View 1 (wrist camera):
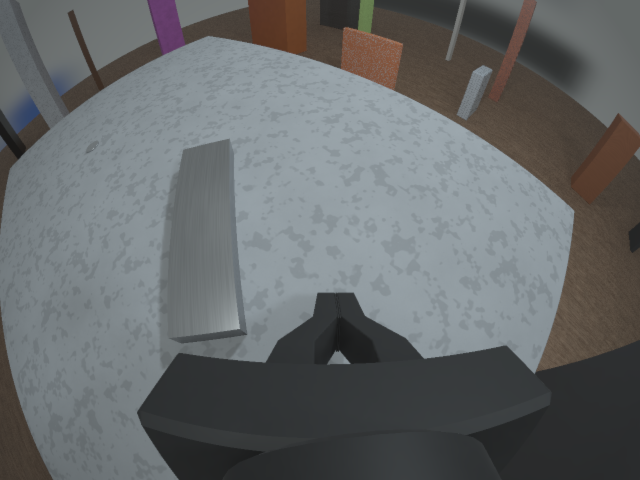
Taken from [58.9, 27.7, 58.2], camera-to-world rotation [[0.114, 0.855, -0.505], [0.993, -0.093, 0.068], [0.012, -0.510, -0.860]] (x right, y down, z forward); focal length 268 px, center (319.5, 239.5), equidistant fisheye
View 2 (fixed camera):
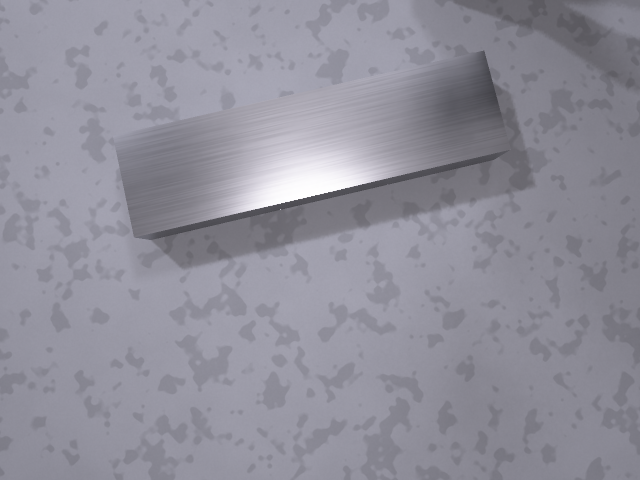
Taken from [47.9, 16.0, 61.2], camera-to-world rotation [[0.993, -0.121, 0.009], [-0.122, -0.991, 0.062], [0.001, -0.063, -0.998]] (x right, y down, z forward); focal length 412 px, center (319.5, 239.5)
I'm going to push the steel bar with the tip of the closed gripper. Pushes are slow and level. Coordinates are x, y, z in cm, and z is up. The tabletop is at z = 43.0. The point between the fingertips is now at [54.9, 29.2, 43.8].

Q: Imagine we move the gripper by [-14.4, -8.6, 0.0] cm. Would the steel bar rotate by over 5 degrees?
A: Yes
